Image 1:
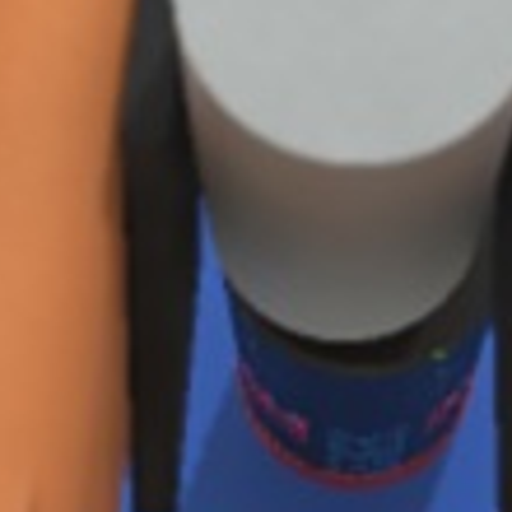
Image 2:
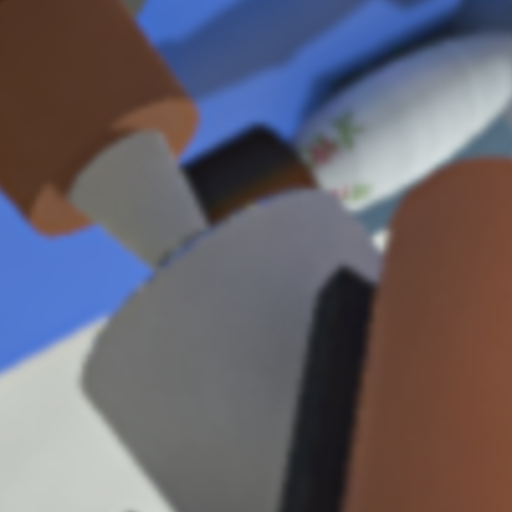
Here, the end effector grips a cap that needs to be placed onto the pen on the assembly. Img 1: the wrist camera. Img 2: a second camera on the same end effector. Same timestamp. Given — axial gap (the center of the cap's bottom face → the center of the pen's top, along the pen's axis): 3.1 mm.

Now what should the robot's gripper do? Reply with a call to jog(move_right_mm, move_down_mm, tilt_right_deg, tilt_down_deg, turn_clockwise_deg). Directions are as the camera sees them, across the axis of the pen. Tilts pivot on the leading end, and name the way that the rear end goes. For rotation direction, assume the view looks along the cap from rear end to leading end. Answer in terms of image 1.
jog(1.2, -2.1, -1, 0, 0)
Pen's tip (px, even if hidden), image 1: (367, 178)
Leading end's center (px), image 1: (344, 203)
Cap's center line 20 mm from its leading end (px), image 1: (351, 108)
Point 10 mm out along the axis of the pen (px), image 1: (370, 133)
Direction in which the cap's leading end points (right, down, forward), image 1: [-0.02, 0.28, 0.96]
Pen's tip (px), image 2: (183, 253)
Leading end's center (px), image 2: (209, 291)
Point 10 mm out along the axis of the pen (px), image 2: (313, 416)
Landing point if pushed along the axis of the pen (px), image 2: (169, 241)
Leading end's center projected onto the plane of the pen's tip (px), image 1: (344, 216)

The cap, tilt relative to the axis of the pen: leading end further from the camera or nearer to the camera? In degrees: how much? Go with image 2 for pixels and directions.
0°

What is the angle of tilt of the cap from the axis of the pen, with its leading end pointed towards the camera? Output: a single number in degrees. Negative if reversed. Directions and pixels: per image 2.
0

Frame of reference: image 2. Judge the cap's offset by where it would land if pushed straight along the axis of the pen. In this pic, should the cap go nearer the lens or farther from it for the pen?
Farther

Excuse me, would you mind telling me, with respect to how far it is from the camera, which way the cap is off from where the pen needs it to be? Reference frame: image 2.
Too near the camera
